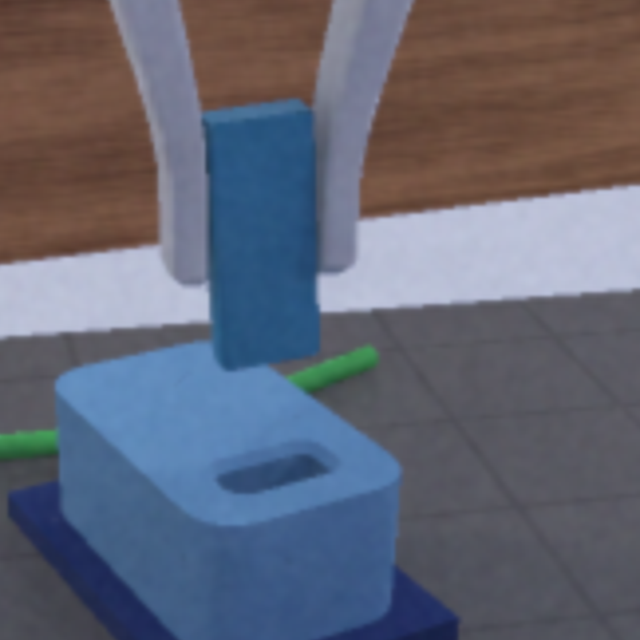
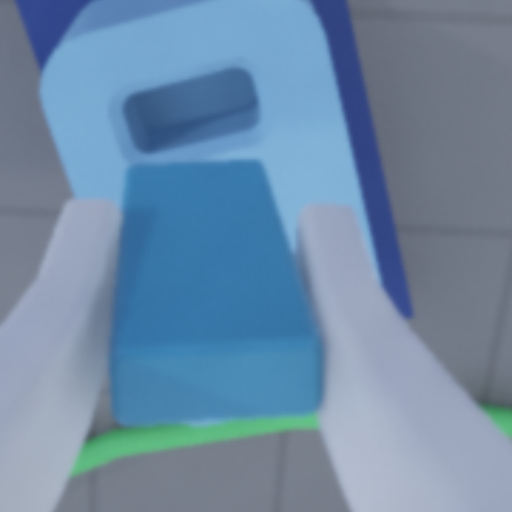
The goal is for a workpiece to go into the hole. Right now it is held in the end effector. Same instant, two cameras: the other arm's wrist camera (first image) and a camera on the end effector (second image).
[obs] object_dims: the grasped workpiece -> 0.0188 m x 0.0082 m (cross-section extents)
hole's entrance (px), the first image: (273, 466)
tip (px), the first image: (266, 356)
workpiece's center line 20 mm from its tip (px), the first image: (261, 253)
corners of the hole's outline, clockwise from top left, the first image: (210, 467), (307, 442), (337, 465), (238, 491)
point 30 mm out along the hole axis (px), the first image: (277, 317)
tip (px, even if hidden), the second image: (195, 187)
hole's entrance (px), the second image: (191, 115)
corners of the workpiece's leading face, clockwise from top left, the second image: (129, 167), (259, 161), (259, 207), (132, 213)
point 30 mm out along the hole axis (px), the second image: (184, 194)
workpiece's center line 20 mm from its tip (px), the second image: (202, 255)
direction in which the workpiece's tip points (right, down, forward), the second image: [-0.05, -0.37, 0.93]
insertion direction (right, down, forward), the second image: [0.02, -0.39, 0.92]
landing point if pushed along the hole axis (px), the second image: (198, 132)
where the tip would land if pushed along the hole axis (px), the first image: (264, 460)
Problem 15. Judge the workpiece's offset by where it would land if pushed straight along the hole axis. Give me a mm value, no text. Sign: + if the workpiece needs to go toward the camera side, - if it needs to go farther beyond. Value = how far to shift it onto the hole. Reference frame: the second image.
2.8
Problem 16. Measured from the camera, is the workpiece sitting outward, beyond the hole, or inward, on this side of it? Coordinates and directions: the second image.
Outward
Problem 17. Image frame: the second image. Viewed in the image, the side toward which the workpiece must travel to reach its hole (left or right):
Left
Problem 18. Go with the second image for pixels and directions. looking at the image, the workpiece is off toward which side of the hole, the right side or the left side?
the right side
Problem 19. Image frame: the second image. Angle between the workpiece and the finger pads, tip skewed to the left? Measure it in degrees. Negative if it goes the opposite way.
4
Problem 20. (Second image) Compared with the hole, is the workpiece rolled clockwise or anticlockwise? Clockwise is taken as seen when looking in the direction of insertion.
clockwise
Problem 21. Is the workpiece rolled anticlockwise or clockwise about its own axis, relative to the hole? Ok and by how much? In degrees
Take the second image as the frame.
14° clockwise
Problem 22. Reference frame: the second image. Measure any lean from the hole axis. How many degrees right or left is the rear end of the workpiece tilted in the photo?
4° right.
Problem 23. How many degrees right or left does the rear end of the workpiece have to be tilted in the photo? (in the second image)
4° left.
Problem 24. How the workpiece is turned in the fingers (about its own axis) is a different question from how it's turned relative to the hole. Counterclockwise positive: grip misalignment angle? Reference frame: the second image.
+3°
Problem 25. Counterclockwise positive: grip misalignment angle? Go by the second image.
+3°
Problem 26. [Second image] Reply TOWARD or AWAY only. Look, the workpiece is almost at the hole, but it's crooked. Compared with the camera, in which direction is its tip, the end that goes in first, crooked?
AWAY
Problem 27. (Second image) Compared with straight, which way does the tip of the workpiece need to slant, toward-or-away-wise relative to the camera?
Toward the camera
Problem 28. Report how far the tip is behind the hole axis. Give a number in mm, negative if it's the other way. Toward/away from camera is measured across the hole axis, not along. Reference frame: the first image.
2.5
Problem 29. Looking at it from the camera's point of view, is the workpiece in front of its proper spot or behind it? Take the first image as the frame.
behind
